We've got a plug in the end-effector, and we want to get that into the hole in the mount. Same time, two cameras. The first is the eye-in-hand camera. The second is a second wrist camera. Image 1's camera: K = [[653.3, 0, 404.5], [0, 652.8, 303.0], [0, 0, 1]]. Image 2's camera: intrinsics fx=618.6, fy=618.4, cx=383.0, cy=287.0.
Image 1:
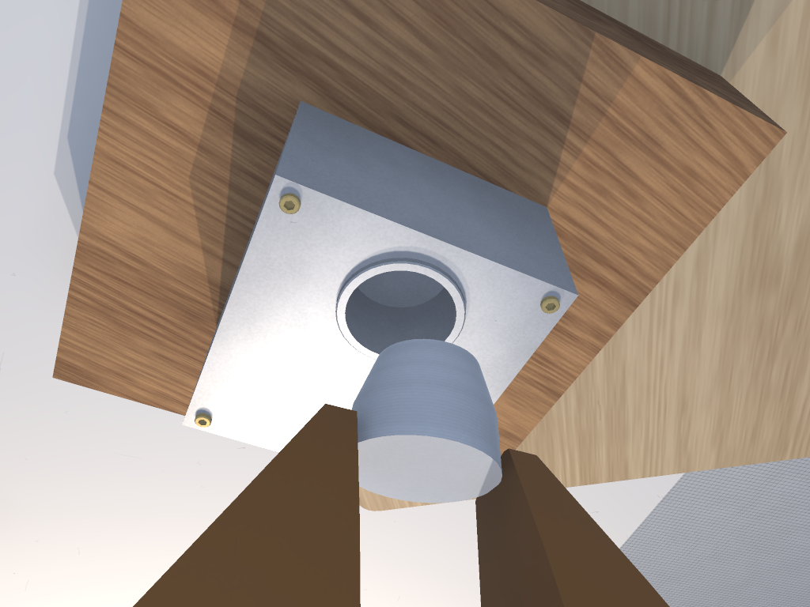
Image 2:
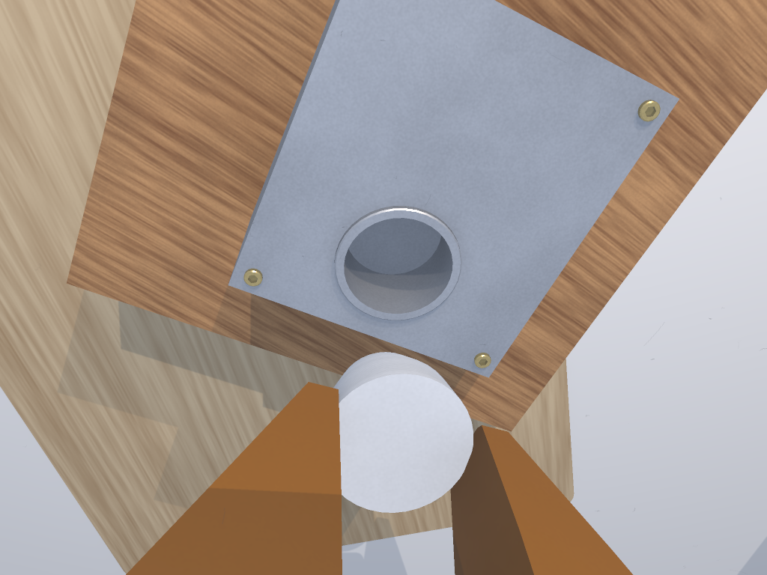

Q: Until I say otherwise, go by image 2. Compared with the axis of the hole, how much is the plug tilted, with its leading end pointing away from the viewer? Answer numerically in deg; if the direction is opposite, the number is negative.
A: 14
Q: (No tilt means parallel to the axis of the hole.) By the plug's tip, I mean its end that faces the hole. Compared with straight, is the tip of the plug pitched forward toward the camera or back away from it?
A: The tip is pitched back away from the camera.
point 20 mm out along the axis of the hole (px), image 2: (403, 306)
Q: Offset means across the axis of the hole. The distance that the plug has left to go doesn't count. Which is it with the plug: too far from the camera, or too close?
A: Too far from the camera, 13.9 mm.
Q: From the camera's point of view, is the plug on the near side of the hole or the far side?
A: The far side.
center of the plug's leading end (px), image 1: (428, 368)
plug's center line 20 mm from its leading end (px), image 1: (421, 456)
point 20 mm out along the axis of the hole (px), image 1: (400, 367)
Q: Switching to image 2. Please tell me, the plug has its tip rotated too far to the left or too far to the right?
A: Too far to the left.
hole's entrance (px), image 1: (400, 316)
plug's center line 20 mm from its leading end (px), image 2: (396, 437)
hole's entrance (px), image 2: (398, 267)
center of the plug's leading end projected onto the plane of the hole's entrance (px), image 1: (423, 271)
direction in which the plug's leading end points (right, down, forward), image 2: [-0.14, -0.26, 0.95]
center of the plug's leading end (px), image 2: (382, 395)
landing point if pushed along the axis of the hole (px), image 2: (377, 313)
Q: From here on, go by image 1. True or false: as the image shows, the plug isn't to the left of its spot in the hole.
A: True
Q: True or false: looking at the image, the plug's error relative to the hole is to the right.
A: True
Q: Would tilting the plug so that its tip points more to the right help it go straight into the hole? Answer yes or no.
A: no
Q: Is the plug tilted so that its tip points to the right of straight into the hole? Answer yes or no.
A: yes
